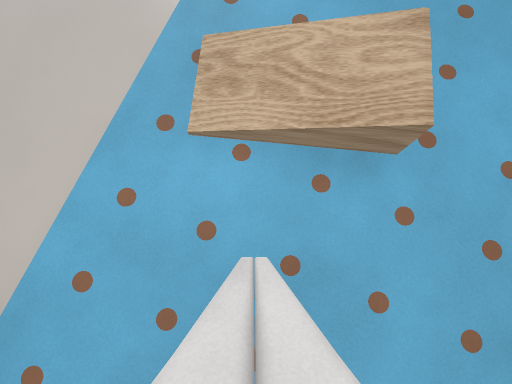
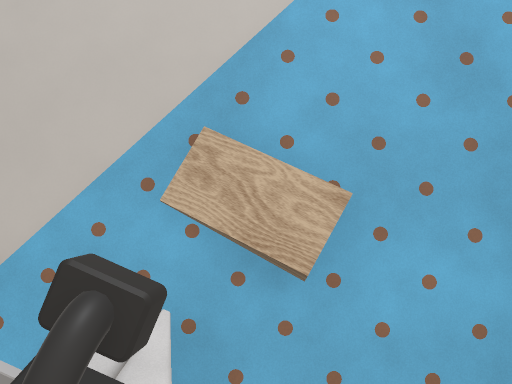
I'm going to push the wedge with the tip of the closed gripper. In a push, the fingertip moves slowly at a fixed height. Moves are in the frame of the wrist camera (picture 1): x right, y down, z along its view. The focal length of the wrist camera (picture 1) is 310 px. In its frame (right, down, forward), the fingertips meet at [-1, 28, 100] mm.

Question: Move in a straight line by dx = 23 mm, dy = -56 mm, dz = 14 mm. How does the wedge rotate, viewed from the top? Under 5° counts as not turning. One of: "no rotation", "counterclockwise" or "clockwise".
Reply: no rotation

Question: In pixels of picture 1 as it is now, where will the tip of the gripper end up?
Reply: [318, 115]

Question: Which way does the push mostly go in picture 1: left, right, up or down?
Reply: up

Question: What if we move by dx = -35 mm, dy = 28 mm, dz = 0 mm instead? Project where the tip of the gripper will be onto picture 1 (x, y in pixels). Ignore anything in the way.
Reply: [145, 363]
